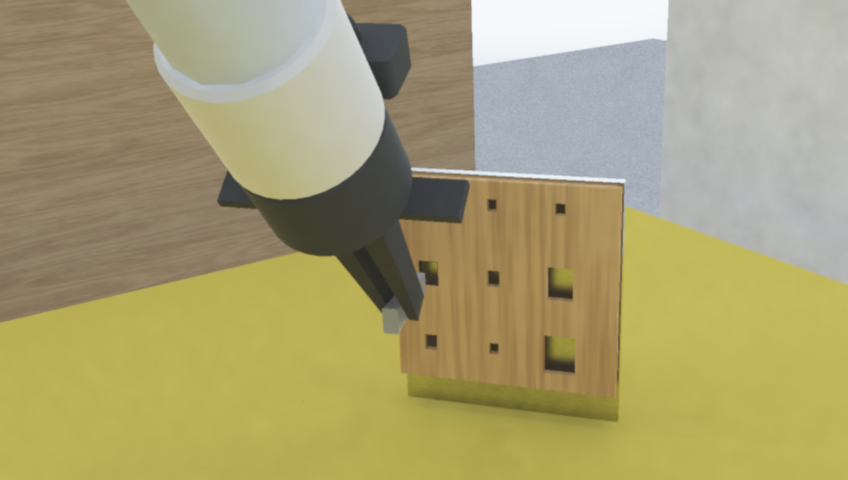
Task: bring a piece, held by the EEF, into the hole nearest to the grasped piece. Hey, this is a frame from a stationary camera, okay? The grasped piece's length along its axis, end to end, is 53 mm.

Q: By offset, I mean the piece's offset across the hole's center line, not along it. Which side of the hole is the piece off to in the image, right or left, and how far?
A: Left, 2 mm

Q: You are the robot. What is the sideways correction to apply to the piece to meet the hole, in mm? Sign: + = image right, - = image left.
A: +2 mm

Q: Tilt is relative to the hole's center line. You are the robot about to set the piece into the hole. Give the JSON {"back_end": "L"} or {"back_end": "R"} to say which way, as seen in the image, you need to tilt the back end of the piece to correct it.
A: {"back_end": "L"}

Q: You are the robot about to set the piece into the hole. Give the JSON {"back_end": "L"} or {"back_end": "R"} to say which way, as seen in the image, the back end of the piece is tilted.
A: {"back_end": "R"}

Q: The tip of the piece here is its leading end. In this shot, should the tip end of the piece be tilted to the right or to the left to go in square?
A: It should be tilted to the right.

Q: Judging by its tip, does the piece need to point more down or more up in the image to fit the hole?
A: down
